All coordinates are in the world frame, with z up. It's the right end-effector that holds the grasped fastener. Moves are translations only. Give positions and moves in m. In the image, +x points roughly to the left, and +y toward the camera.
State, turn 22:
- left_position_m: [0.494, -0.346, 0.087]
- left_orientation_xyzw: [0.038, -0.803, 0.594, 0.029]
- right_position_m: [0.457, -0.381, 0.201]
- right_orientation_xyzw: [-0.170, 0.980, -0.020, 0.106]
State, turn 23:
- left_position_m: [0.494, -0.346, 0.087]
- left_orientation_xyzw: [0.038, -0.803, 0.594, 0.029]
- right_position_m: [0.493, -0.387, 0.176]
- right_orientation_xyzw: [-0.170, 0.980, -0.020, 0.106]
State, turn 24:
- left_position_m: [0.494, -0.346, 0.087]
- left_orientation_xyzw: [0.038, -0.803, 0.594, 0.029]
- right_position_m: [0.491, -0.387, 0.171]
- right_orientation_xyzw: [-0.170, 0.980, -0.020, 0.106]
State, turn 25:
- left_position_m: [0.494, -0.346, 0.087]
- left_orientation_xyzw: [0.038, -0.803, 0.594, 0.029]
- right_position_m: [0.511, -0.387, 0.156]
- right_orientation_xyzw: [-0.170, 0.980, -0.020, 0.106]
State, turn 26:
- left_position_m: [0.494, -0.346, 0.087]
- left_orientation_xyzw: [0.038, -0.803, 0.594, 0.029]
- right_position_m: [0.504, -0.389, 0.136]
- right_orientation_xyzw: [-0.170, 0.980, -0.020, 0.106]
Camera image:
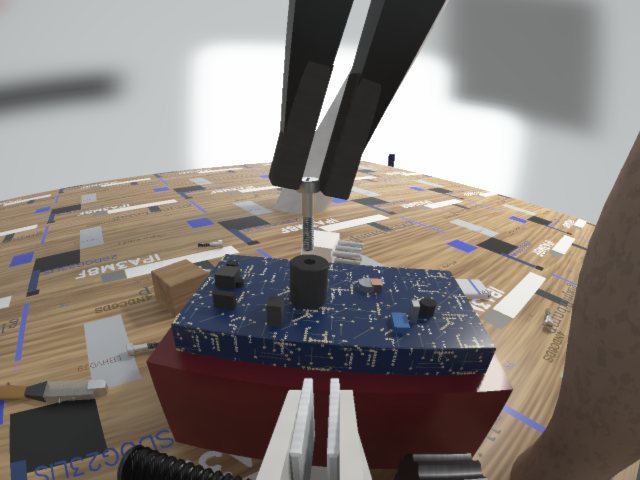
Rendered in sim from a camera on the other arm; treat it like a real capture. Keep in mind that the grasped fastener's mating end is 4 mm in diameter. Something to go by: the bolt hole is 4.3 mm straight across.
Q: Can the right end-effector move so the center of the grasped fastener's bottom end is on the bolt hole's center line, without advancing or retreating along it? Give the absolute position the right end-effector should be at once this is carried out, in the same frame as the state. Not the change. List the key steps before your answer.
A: Now at [0.504, -0.389, 0.136]
Move by [-0.001, -0.001, 0.000]
x: 0.504 - 0.001 = 0.503
y: -0.389 - 0.001 = -0.390
z: 0.136 + 0.000 = 0.136
=> [0.503, -0.390, 0.136]

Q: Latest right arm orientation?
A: [-0.170, 0.980, -0.020, 0.106]

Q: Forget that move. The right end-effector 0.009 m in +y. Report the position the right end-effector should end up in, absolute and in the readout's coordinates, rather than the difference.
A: [0.504, -0.380, 0.136]
